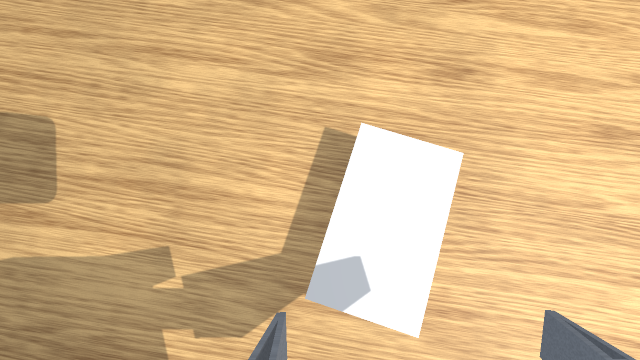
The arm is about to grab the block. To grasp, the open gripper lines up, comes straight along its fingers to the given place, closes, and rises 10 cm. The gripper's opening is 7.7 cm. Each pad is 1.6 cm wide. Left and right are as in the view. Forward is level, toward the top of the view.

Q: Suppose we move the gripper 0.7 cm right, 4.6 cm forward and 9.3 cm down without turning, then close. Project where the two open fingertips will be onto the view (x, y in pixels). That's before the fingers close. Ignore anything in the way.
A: (315, 222) and (448, 221)

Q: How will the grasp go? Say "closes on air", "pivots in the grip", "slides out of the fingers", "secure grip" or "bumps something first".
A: secure grip

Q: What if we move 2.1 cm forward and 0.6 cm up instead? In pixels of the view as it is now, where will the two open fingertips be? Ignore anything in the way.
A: (286, 264) and (543, 262)

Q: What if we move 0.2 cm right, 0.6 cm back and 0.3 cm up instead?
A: (292, 357) and (557, 356)

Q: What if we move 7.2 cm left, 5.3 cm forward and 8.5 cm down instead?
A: (178, 209) and (313, 208)
